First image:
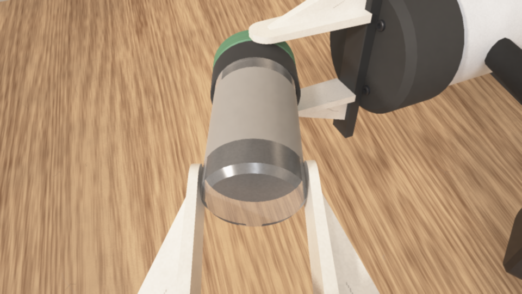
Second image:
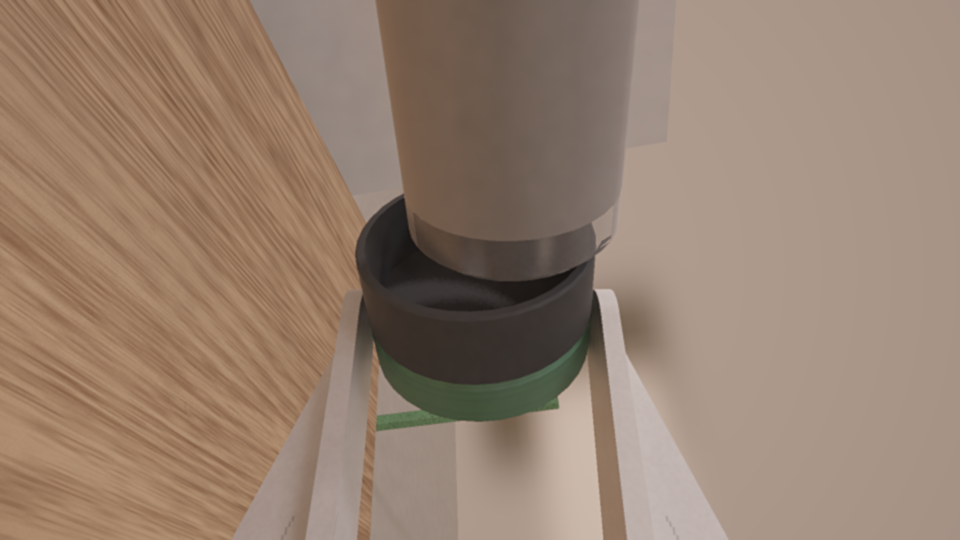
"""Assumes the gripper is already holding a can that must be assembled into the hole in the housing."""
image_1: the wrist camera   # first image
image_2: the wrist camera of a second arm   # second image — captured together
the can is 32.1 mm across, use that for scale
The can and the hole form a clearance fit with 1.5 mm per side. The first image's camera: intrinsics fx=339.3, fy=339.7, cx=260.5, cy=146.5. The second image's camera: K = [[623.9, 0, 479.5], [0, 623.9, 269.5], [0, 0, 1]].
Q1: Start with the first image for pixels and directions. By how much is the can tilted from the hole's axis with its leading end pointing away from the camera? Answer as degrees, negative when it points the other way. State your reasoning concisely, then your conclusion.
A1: If it were straight, the can would be seen about 38° from end-on
It's seen about 38° from end-on
Its rear end leans 38 - 38 = 0°
Answer: 0
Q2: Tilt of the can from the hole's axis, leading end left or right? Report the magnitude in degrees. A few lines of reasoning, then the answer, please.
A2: Leading end at [255, 88]
50 mm back along its center line: [253, 190]
If it were straight, that would be at [259, 189]
The difference has a component of 6.2 px left
At about 3.27 px/mm, that's 6.2 / 3.27 = 1.9 mm
Its rear end leans asin(1.9 / 50) = 2° that way, so its leading end points right
Answer: 2 deg right
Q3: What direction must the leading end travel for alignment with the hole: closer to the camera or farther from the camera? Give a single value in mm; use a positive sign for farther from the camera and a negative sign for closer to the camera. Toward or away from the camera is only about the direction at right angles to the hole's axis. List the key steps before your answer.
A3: The first image: leading end at [255, 88], hole at [255, 98]
The second image: leading end at [512, 225], hole at [474, 235]
Let g be the gap along the axis, d the offset away from the first image's camera, and s the offset to the right in the first image
s ≈ 0.0 mm
In the first image it looks -3.7 mm out along the axis: 0.63 g + 0.78 d = -3.7
In the second image it looks 6.1 mm across the axis (right is positive): -1.0 d - 0.06 s = 6.1
Solving: g = 1.7 mm, d = -6.1 mm
Answer: +6.1
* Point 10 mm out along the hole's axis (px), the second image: [470, 181]
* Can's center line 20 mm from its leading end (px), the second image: [509, 103]
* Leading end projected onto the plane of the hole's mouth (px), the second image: [513, 234]
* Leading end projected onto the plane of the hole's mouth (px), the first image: [255, 86]
